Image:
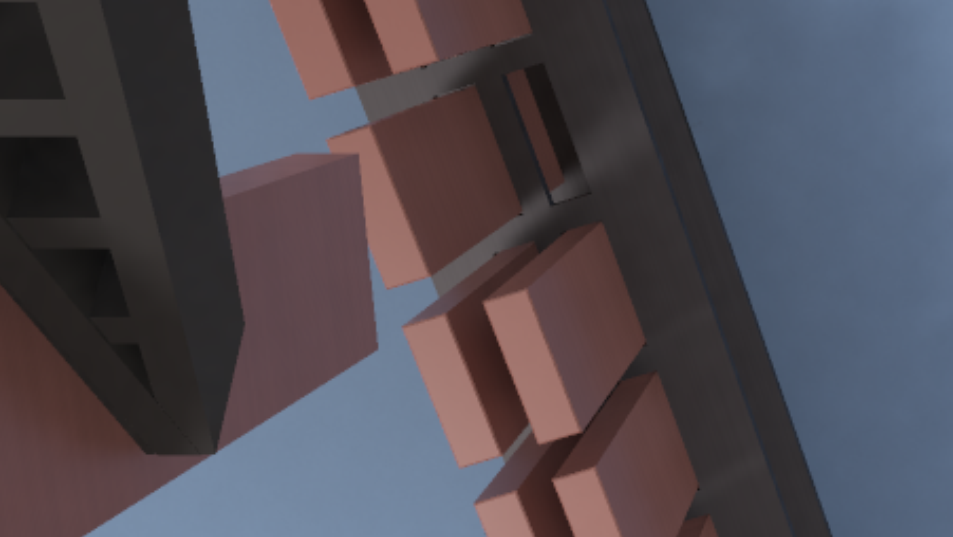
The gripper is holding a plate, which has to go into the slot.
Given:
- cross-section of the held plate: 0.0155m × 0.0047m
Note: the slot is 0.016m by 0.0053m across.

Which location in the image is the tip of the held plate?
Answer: (339, 252)
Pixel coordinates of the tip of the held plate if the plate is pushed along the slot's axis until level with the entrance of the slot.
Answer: (546, 135)
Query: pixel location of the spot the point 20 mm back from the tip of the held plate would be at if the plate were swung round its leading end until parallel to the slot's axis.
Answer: (252, 301)
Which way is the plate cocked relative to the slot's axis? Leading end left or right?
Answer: right
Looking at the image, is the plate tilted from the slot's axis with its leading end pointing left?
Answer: no
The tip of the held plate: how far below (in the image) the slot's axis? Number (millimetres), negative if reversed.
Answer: 0.0
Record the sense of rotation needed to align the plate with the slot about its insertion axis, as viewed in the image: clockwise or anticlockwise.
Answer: anticlockwise
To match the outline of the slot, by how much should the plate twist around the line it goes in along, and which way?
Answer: Anticlockwise, 17°.
